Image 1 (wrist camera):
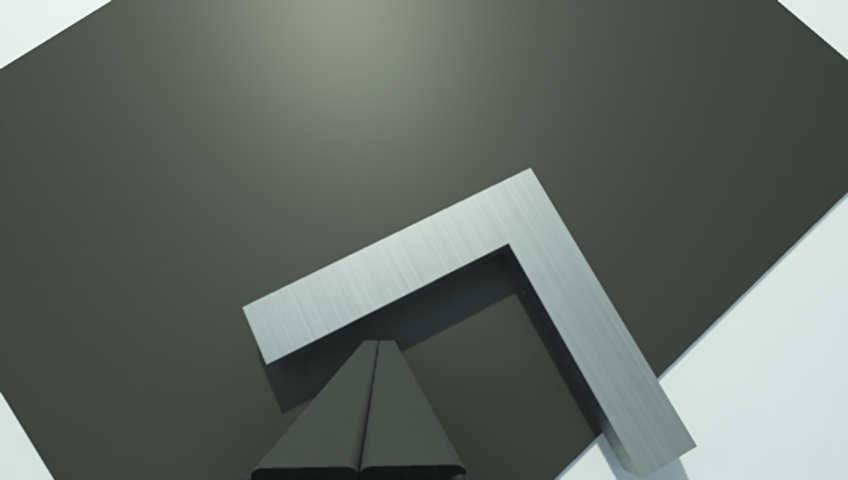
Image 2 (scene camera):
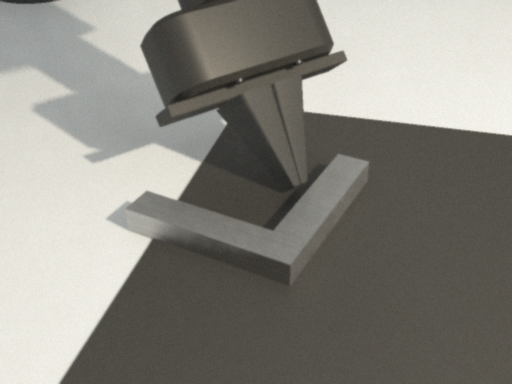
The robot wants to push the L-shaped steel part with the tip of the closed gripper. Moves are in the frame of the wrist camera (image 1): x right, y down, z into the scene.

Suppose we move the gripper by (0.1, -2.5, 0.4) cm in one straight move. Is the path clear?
No.
